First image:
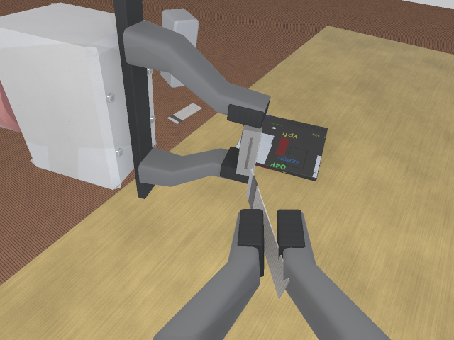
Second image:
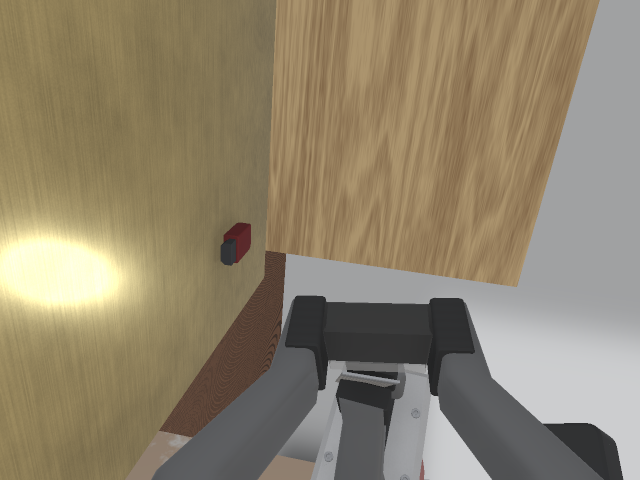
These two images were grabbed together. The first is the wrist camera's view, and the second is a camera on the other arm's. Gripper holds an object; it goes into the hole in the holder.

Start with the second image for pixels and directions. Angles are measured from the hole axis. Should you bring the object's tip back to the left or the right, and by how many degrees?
The left, 8°

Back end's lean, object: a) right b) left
b

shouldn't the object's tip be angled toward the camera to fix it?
no

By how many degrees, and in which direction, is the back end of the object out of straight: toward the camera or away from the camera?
19°, away from the camera

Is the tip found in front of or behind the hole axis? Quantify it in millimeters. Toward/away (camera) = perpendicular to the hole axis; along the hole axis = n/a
1.6 mm behind

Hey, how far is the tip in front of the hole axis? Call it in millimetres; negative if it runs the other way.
-1.6

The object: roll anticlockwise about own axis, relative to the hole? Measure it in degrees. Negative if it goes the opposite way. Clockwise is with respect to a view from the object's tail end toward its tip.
4

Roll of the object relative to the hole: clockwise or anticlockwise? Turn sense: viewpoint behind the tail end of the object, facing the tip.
anticlockwise

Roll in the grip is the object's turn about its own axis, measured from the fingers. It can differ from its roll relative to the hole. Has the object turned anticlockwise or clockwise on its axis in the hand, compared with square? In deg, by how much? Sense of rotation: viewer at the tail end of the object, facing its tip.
10° clockwise

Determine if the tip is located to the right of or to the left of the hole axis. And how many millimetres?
2.0 mm left
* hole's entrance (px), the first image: (248, 154)
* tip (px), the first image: (249, 182)
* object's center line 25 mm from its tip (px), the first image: (264, 228)
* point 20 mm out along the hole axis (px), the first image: (246, 180)
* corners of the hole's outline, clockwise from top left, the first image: (250, 137), (253, 138), (246, 169), (244, 169)
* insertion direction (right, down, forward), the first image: [0.10, -0.64, 0.76]
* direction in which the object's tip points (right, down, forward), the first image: [-0.21, -0.75, 0.62]
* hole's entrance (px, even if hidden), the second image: (376, 356)
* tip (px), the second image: (371, 377)
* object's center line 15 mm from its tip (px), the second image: (365, 380)
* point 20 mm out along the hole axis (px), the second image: (377, 383)
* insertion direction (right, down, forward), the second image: [-0.10, -0.67, -0.74]
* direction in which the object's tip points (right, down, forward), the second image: [0.02, -0.38, -0.93]
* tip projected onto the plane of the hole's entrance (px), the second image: (370, 351)
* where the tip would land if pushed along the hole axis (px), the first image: (250, 158)
